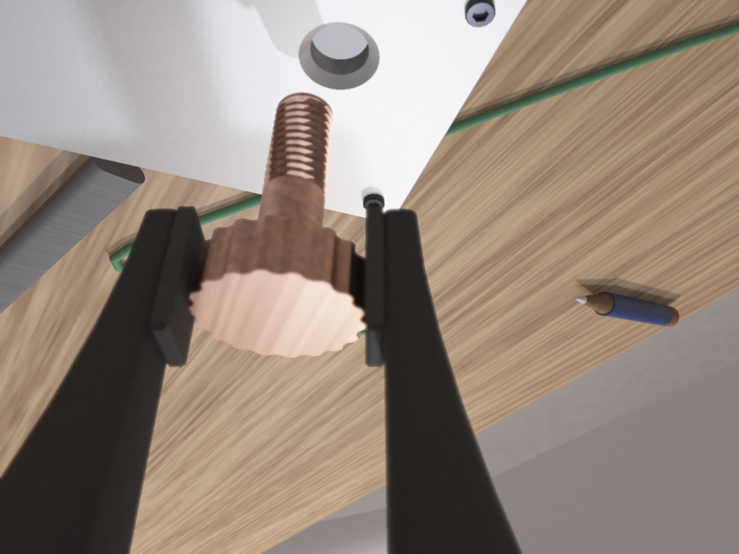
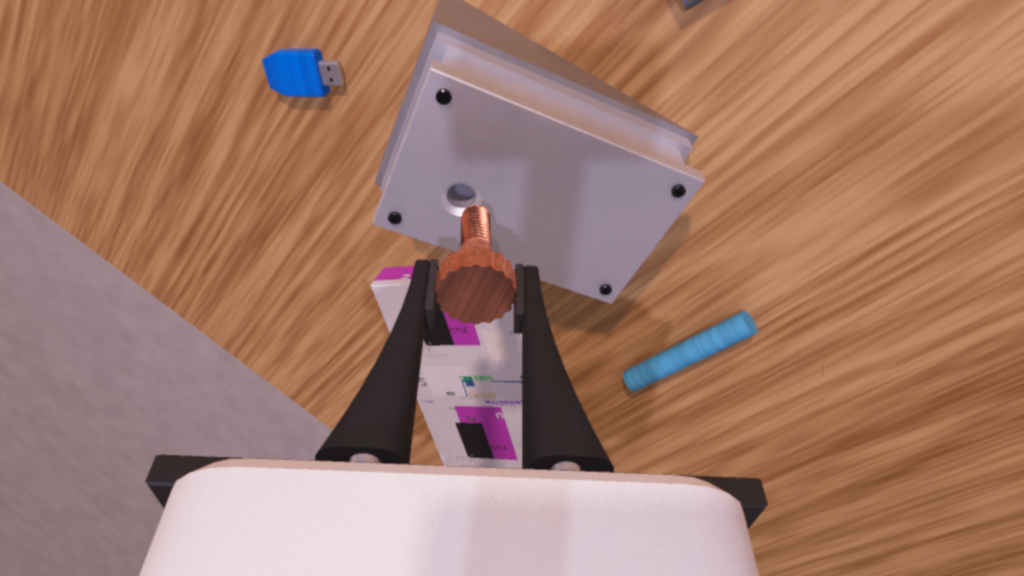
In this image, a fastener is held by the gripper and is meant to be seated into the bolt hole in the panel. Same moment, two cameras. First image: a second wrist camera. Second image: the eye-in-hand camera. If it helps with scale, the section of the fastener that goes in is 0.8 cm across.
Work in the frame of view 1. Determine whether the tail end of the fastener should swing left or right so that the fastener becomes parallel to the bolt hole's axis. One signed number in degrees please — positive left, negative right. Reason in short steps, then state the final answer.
Tip at (305, 113)
30 mm back along its center line: (279, 303)
If it were straight, that would be at (290, 301)
The difference has a component of 10.6 px left
At about 9.13 px/mm, that's 10.6 / 9.13 = 1.2 mm
Its tail end leans asin(1.2 / 30) = 2° that way, so its tip points right
Final answer: -2

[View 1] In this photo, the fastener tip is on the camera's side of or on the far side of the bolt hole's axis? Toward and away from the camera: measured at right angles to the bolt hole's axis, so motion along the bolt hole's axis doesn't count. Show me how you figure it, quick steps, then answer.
View 1: tip at (305, 113), bolt hole at (339, 57)
View 2: tip at (475, 216), bolt hole at (461, 199)
Let g be the gap along the axis, d the offset away from view 1's camera, and s the offset to the right in view 1
s ≈ -4.3 mm
In view 1 it looks 7.4 mm out along the axis: 0.61 g + 0.79 d + 0.03 s = 7.4
In view 2 it looks 4.1 mm out along the axis: 0.58 g - 0.82 d - 0.05 s = 4.1
Solving: g = 9.6 mm, d = 2.1 mm
Final answer: far side

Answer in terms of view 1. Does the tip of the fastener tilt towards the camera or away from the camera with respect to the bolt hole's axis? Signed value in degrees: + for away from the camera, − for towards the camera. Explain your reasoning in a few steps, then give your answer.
If it were straight, the fastener would be seen about 42° from end-on
It's seen about 44° from end-on
Its tail end leans 44 - 42 = 2° away from the camera, so its tip points towards the camera
Final answer: -2

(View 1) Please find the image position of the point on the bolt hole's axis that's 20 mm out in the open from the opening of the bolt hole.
(335, 160)

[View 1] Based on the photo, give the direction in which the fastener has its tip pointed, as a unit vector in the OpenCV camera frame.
[0.04, -0.84, 0.54]

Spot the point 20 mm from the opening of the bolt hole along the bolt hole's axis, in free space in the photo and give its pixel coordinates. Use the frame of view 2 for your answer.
(456, 243)

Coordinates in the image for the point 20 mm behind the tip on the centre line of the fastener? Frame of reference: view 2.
(475, 263)

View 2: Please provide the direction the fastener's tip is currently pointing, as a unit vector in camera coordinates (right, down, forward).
[-0.05, -0.67, 0.74]

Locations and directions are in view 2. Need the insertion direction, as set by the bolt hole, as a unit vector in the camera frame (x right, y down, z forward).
[0.00, -0.68, 0.74]

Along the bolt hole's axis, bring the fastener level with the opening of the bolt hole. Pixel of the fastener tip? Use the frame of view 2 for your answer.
(476, 195)

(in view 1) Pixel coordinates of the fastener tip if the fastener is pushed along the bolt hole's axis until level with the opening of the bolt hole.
(308, 66)

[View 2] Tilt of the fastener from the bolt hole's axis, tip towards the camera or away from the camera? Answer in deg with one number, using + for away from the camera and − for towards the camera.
1
